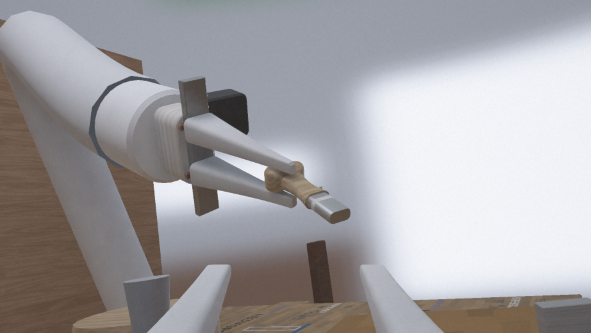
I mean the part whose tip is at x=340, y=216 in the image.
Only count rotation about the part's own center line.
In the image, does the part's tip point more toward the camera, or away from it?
Toward
